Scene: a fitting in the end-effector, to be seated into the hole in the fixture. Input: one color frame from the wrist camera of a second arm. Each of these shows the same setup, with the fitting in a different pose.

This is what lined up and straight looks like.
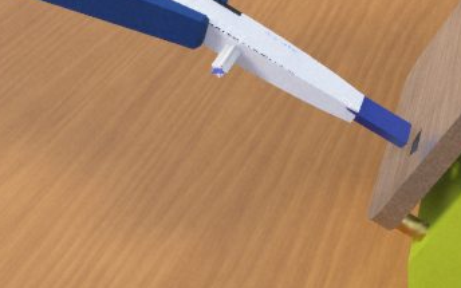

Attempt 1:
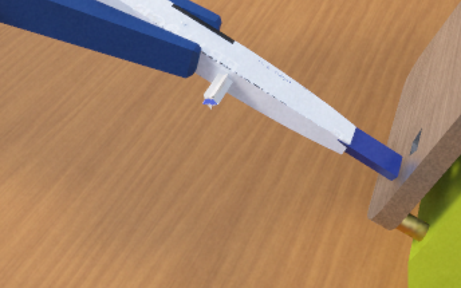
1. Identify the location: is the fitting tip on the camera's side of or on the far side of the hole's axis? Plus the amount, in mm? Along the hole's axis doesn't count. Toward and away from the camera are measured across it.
camera's side, 1.2 mm
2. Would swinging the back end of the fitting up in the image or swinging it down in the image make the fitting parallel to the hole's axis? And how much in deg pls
down, 2°
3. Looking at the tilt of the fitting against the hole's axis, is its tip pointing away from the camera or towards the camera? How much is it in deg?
away, 1°
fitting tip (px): (396, 170)
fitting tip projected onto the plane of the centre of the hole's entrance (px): (399, 172)
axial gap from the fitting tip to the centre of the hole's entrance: 0.8 mm

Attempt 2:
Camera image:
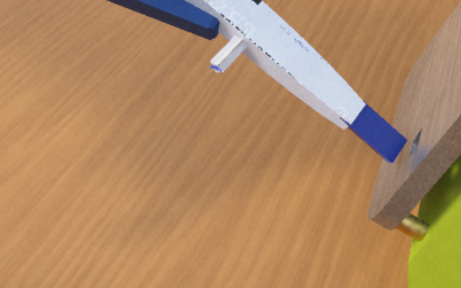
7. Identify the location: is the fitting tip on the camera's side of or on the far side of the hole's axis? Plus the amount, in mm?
far side, 2.3 mm
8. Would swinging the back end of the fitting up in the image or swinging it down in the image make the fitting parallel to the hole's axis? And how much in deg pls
down, 10°
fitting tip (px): (396, 154)
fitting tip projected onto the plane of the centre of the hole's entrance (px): (404, 158)
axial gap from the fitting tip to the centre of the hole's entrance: 2.1 mm

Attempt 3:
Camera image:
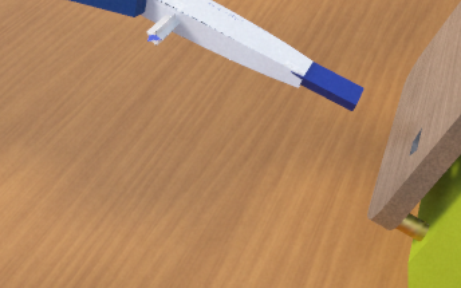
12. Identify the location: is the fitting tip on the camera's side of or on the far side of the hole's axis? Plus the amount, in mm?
camera's side, 1.0 mm
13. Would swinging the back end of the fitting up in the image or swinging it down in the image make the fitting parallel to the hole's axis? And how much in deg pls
up, 4°
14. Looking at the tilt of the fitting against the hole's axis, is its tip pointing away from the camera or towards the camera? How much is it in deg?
towards, 6°
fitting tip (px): (357, 101)
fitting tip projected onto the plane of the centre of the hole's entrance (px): (419, 138)
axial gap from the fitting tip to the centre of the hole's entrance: 17.4 mm

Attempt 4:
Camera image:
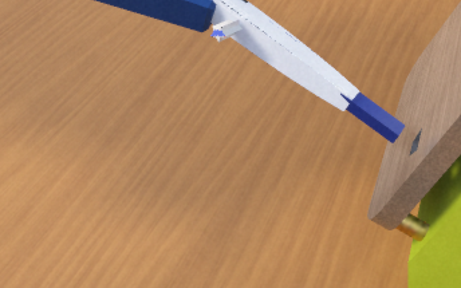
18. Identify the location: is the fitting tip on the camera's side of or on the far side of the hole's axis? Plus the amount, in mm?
camera's side, 1.8 mm
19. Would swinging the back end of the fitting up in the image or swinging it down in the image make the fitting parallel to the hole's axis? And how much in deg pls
down, 5°
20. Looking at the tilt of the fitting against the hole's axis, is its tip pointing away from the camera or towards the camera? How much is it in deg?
towards, 9°
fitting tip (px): (398, 135)
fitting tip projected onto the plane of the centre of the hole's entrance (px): (415, 145)
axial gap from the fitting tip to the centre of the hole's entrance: 4.9 mm
